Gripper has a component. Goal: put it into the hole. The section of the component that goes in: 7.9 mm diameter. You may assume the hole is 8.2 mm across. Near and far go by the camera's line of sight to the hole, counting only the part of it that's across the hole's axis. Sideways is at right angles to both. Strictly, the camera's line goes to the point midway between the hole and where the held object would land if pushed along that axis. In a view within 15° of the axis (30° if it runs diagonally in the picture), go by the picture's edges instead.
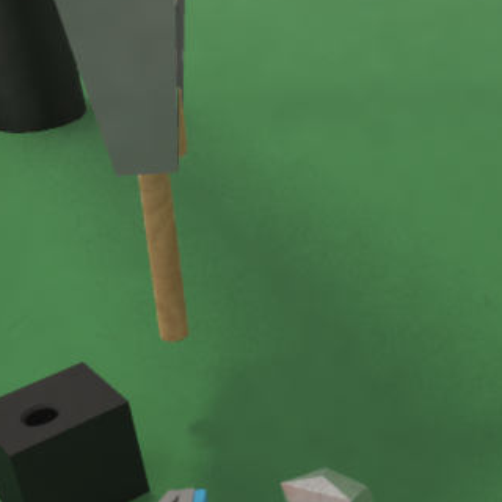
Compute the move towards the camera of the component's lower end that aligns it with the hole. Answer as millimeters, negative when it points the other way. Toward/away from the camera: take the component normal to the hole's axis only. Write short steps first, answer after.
Bottom at [174, 335], hole at [40, 414]
Gap along the axis ≈ 0.4 mm
Pushed straight in, it lands at [175, 336]
Its miss has a component of 42.0 px farther from the camera
Scale that way ≈ 1.9 px/mm
Offset = 42.0 / 1.9 = 22.1 mm
So: 22.1
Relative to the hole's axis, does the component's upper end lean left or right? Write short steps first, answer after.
Bottom at [174, 335]
30 mm back along its center line: [162, 237]
If it were straight, that would be at [154, 239]
The difference has a component of 7.3 px right
At about 3.84 px/mm, that's 7.3 / 3.84 = 1.9 mm
Its upper end leans asin(1.9 / 30) = 4° that way, so its bottom points left
So: Right
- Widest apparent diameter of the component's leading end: 25 px
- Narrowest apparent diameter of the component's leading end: 12 px
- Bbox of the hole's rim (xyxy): [23, 405, 57, 424]
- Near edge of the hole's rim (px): [41, 423]
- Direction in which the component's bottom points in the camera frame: [0.02, 0.90, 0.44]
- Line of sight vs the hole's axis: 59 degrees
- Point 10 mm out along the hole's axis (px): [30, 381]
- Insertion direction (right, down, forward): [0.08, 0.89, 0.46]
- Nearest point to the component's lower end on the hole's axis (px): [40, 413]
